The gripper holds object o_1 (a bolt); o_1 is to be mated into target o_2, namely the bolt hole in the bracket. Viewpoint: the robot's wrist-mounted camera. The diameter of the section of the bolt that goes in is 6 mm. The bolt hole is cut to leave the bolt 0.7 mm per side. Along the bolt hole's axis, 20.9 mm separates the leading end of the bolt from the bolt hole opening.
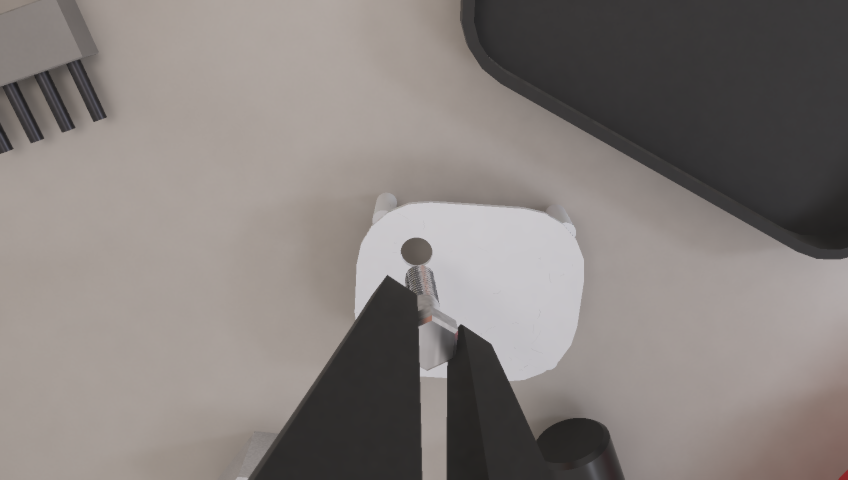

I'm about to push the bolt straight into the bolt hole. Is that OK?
No. Tilt the bolt's back end 4° left and 3° toward the camera, pivoting on its tip. Move the bolt 0.0008 m left and 0.0024 m away from the camera. Then push it straight in.
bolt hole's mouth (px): [416, 252]
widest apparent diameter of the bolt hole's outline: 32 px
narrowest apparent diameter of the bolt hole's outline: 30 px
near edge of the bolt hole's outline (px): [417, 237]
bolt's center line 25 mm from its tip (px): [428, 338]
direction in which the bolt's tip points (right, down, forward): [-0.08, -0.38, 0.92]
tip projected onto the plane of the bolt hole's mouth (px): [420, 242]
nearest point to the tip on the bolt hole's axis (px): [415, 288]
